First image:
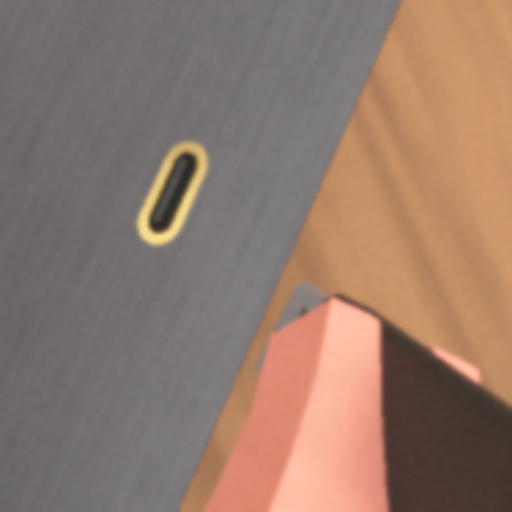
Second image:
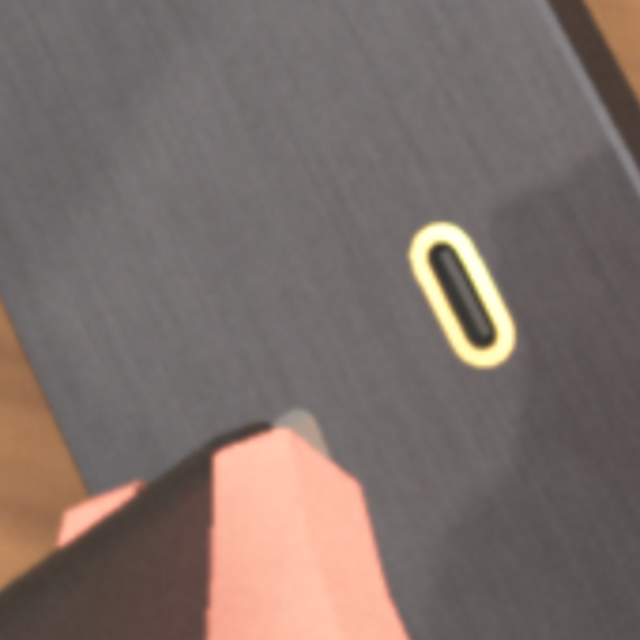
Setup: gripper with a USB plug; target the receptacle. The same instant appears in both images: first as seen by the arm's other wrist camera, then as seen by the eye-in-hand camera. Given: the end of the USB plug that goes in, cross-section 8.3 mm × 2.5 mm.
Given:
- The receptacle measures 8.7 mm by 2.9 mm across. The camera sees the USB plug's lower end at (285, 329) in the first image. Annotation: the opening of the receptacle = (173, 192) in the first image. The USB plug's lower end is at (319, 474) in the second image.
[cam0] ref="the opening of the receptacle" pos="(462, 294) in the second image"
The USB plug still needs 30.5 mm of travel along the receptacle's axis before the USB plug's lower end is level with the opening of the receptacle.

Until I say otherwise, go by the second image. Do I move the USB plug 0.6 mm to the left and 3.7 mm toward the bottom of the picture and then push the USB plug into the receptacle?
Not yet. That move goes the wrong way. Turn the USB plug 4° anticlockwise, as seen from its rear end. Move the USB plug 0.6 mm to the left and 3.7 mm toward the top of the picture. Then push it straight in.
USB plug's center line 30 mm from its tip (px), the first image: (478, 481)
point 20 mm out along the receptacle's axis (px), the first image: (260, 255)
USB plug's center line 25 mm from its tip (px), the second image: (131, 630)
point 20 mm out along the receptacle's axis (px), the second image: (369, 366)
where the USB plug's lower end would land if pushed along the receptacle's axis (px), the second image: (469, 346)
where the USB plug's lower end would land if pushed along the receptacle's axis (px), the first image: (146, 221)
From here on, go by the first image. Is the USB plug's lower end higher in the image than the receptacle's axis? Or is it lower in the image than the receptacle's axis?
lower
